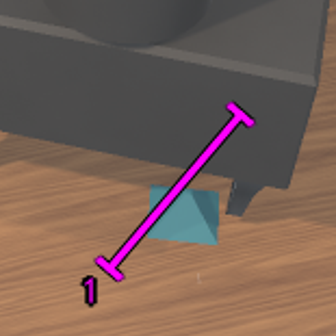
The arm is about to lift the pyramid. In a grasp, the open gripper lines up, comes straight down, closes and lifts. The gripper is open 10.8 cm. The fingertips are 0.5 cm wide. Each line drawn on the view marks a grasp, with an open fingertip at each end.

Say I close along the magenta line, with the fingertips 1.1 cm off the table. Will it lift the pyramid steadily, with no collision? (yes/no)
no
